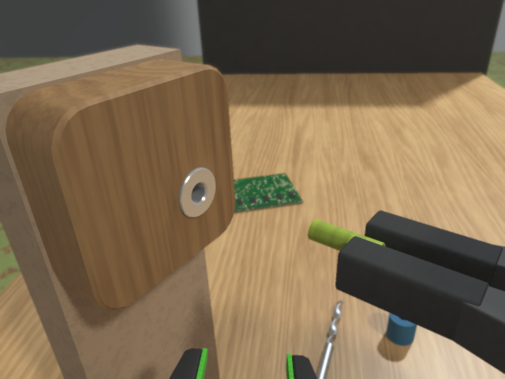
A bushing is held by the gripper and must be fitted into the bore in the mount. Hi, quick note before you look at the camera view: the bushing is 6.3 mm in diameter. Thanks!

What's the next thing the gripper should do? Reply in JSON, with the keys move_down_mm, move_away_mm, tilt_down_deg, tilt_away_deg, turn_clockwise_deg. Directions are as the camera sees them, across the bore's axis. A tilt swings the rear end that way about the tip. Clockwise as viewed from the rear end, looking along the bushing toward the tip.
{"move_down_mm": 1.1, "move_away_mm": -1.3, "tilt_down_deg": -1, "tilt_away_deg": 2, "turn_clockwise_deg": 0}
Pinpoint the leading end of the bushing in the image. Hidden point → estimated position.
(313, 229)
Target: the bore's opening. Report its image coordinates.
(199, 193)
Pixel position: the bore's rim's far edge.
(205, 195)
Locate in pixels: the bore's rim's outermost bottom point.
(196, 202)
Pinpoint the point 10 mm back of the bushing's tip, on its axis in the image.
(344, 240)
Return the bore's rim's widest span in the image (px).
20
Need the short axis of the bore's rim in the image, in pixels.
13
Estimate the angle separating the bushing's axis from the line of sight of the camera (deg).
66
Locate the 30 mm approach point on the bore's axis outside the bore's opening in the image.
(271, 218)
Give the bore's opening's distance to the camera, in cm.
14.4 cm
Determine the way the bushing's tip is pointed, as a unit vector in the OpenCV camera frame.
[-0.79, -0.27, 0.55]
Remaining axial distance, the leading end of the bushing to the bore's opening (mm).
44 mm
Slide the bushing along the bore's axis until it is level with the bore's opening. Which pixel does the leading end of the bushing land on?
(202, 191)
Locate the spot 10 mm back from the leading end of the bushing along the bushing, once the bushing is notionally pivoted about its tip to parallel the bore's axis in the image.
(344, 240)
